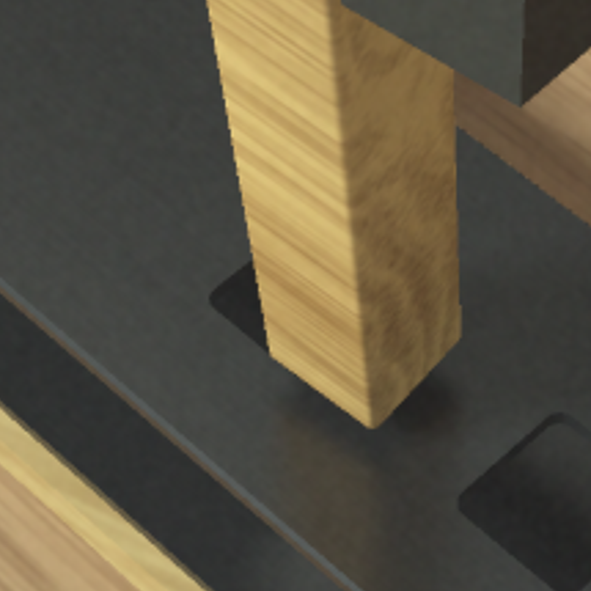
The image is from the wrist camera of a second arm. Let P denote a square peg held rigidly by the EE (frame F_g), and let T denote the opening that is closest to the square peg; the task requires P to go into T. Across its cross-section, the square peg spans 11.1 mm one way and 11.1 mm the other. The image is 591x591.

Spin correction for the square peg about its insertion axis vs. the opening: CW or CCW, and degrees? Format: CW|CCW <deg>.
CW 5

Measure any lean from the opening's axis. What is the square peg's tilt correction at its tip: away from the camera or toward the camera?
The tip needs 7° toward the camera.

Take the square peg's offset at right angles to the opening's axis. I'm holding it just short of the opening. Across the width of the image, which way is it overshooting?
To the right.

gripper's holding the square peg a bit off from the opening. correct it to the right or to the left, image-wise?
to the left

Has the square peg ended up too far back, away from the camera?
No

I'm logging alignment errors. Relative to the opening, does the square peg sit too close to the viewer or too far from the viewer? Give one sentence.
It sits too close to the viewer.
